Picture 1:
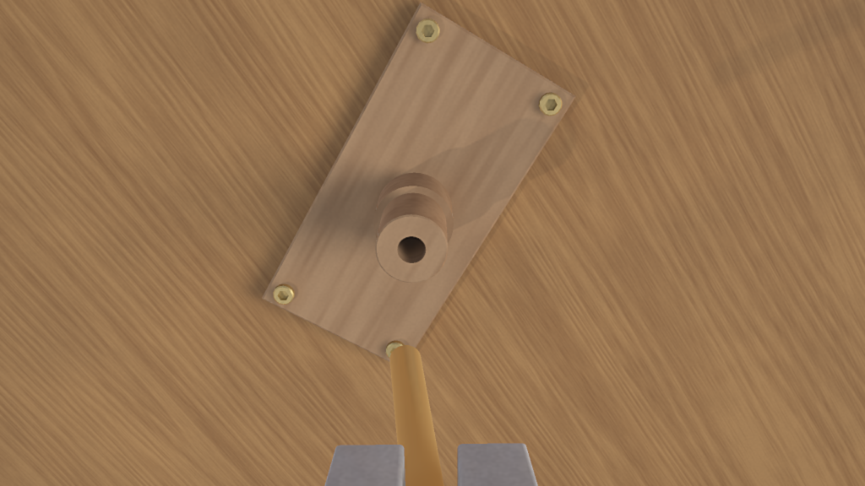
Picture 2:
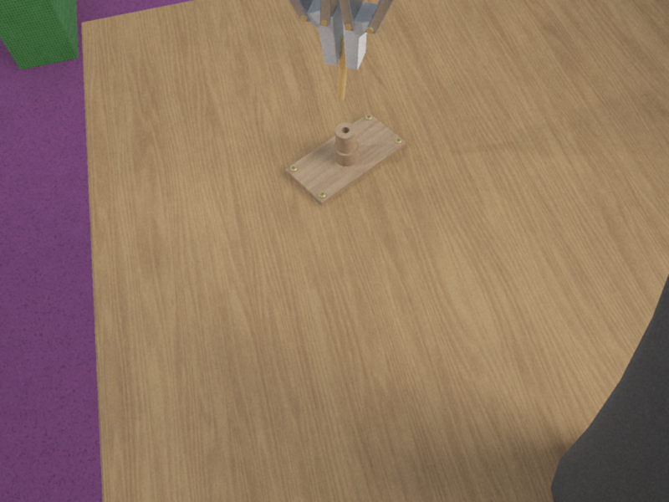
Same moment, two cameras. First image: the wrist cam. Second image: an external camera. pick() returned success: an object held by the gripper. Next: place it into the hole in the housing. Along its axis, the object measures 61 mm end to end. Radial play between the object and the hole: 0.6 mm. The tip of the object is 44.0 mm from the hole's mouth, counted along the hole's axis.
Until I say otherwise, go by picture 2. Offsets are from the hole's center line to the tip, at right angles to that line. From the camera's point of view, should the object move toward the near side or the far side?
Toward the far side.

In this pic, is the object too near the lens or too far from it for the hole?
Too near

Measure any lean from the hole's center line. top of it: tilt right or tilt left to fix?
left

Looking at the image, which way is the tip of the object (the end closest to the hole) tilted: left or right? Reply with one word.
left

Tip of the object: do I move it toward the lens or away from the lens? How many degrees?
Toward the lens, 2°

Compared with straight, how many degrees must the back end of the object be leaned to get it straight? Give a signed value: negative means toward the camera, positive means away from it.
+2°
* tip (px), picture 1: [405, 359]
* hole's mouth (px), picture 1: [411, 249]
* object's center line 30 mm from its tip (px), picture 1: [418, 454]
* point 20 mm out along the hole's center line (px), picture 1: [409, 280]
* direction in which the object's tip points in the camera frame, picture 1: [-0.10, -0.34, 0.94]
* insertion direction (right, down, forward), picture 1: [0.00, -0.34, 0.94]
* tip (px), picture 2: [340, 97]
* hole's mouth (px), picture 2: [345, 130]
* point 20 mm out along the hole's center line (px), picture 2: [344, 113]
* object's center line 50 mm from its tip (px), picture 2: [344, 48]
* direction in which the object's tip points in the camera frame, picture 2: [-0.05, 0.51, 0.86]
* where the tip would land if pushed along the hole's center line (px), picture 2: [342, 135]
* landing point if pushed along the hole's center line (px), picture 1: [411, 273]
